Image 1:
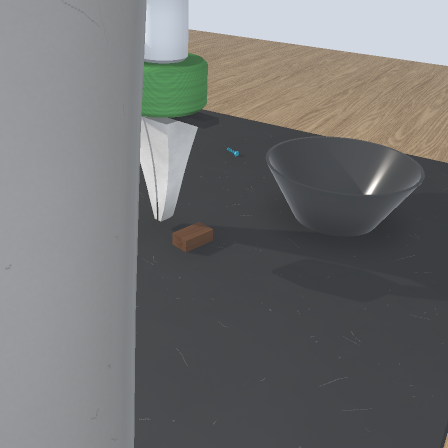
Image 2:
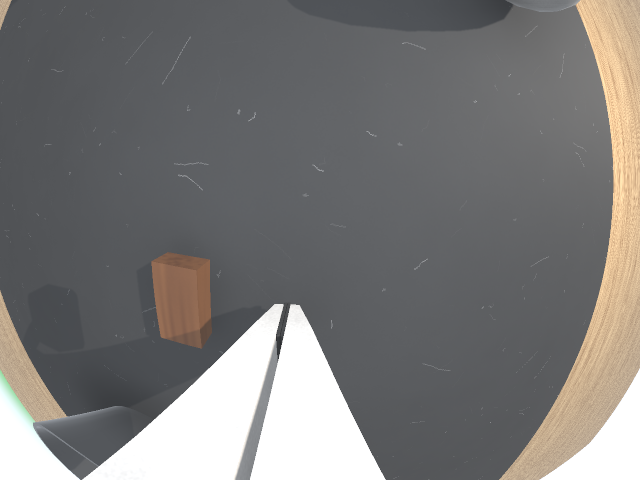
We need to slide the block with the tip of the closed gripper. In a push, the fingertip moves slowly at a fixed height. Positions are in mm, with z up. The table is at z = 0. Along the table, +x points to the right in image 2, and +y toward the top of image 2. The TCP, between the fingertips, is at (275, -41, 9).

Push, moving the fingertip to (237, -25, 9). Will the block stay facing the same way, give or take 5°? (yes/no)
no
